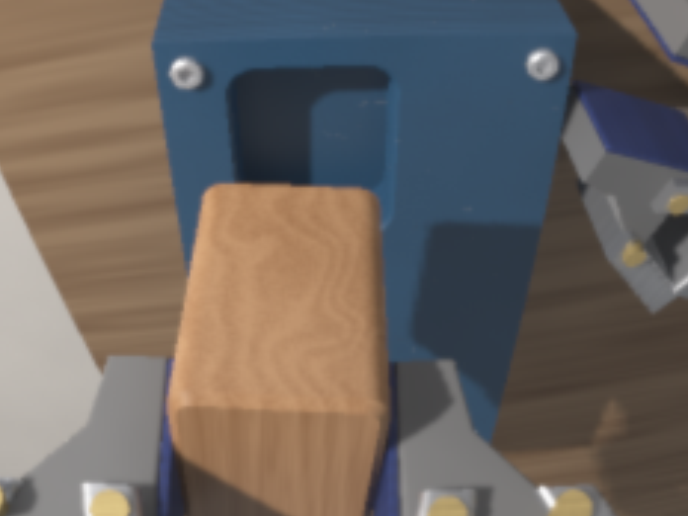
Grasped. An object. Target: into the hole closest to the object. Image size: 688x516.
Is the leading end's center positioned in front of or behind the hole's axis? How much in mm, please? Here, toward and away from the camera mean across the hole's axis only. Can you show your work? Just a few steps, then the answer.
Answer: Leading end at (290, 265), hole at (314, 158)
Gap along the axis ≈ 28.2 mm
Pushed straight in, it lands at (290, 153)
Its miss has a component of 4.4 px toward the viewer
Scale that way ≈ 4.46 px/mm
Offset = 4.4 / 4.46 = 1.0 mm
Final answer: 1.0 mm in front

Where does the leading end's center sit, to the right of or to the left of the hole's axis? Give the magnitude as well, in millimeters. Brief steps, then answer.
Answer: Leading end at (290, 265), hole at (314, 158)
Gap along the axis ≈ 28.2 mm
Pushed straight in, it lands at (290, 153)
Its miss has a component of 23.4 px to the left
Scale that way ≈ 5.61 px/mm
Offset = 23.4 / 5.61 = 4.2 mm
Final answer: 4.2 mm left

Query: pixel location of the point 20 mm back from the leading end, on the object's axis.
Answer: (283, 369)

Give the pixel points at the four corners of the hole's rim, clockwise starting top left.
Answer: (227, 73), (396, 68), (388, 231), (243, 235)

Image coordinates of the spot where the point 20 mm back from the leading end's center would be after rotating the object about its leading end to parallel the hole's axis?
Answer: (289, 368)
